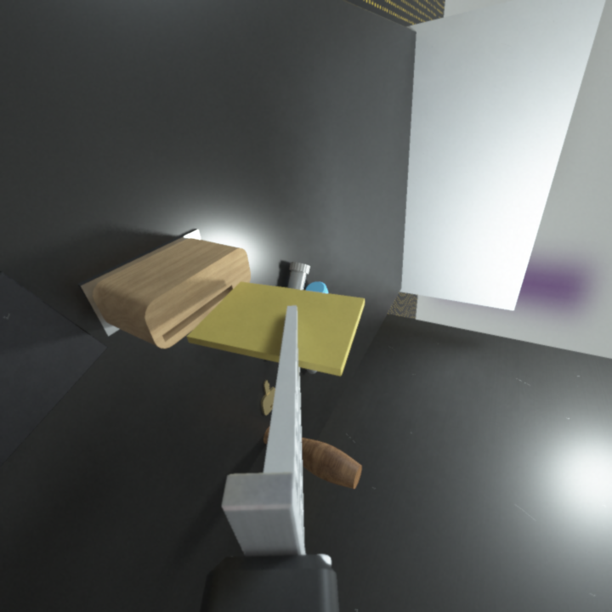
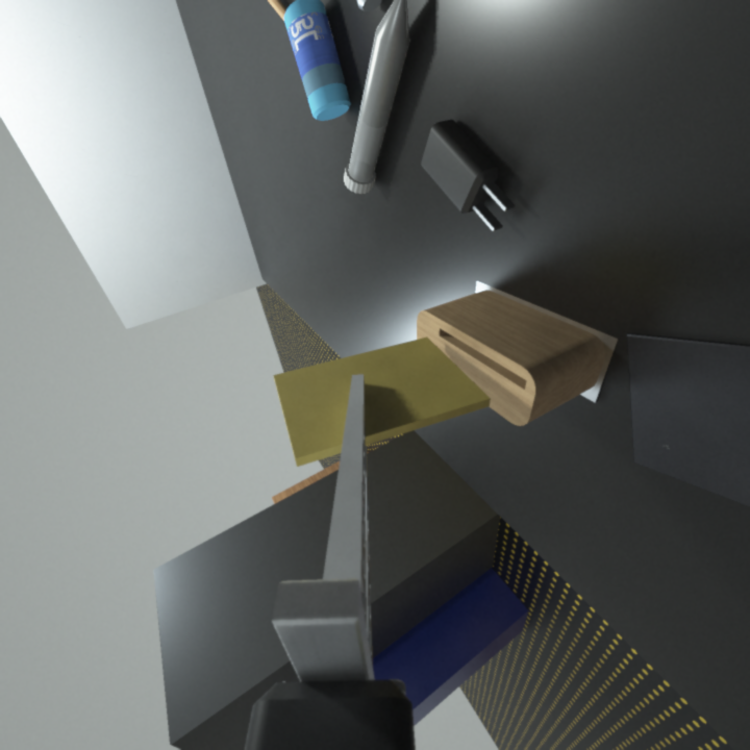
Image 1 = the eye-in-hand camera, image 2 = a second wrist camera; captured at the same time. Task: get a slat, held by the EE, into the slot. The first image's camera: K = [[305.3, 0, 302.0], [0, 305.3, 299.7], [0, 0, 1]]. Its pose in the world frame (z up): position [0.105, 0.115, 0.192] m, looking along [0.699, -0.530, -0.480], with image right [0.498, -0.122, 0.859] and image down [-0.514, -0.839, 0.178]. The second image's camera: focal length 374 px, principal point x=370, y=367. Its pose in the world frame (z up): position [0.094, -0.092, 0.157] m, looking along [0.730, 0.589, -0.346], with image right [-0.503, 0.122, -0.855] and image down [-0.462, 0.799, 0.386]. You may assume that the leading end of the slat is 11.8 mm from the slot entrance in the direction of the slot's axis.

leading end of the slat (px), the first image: x=217, y=308
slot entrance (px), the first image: x=201, y=310
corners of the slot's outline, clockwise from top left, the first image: x=162, y=335, x=232, y=284, x=233, y=290, x=165, y=342
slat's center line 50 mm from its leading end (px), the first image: x=294, y=321
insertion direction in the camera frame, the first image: [-0.87, -0.24, 0.44]
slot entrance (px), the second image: x=477, y=355
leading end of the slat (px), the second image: x=454, y=367
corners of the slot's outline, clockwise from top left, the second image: x=439, y=327, x=526, y=380, x=524, y=389, x=439, y=336
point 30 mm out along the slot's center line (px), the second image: x=427, y=376
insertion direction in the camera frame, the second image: [0.86, -0.33, 0.39]
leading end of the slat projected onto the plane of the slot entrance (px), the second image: x=473, y=359
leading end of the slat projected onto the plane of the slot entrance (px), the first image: x=203, y=303
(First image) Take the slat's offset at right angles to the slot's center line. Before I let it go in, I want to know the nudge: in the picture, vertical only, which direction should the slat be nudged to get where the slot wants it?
Down
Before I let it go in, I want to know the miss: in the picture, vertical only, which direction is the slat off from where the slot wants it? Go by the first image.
Up
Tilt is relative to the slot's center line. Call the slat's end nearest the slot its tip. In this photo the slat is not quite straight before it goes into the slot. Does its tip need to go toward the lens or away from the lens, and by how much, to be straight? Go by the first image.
Away from the lens, 7°
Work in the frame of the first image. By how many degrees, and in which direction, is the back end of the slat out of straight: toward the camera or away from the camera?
7°, away from the camera
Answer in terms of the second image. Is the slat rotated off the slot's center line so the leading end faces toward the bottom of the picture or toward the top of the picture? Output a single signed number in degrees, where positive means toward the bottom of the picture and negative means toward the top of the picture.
7
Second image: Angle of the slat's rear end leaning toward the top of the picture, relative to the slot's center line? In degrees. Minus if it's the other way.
7
